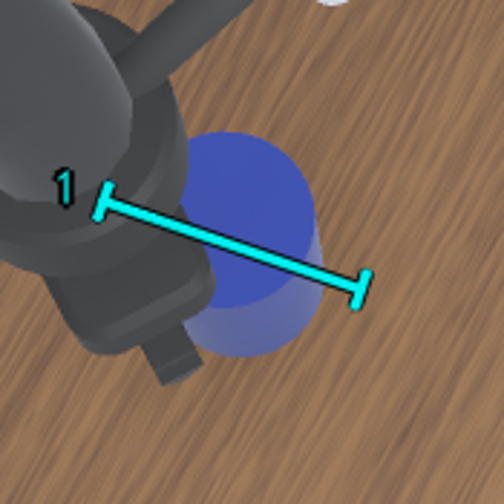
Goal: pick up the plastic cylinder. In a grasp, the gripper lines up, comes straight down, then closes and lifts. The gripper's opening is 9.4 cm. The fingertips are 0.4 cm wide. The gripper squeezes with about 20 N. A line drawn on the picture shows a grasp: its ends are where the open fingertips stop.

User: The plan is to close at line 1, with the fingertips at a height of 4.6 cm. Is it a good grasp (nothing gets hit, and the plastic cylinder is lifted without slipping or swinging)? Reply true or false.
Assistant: true
